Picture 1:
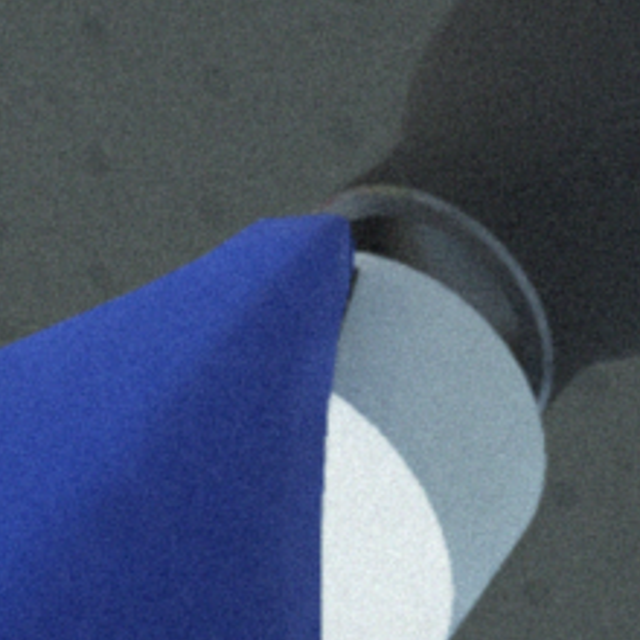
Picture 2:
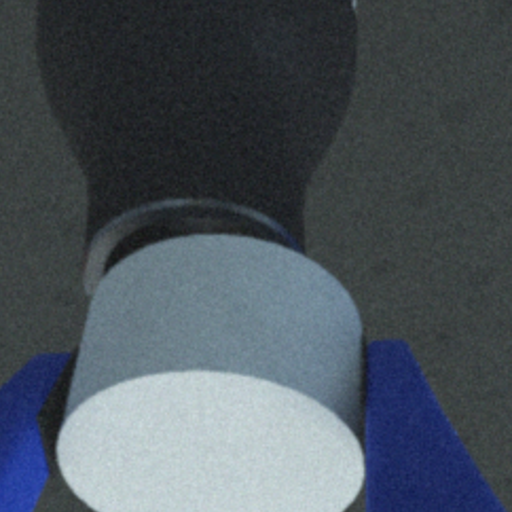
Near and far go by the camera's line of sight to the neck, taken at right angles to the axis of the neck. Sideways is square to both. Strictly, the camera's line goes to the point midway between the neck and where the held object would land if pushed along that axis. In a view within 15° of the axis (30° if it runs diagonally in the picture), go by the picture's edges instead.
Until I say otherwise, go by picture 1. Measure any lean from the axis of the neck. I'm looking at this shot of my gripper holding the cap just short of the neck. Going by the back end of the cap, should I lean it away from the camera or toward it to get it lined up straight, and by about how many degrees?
Away from the camera, 7°

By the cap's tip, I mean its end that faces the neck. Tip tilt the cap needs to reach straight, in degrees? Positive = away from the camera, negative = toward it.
-7°

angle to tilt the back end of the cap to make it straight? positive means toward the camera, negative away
-7°

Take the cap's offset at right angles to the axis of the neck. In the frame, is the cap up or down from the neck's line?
It's down from the line in the frame.
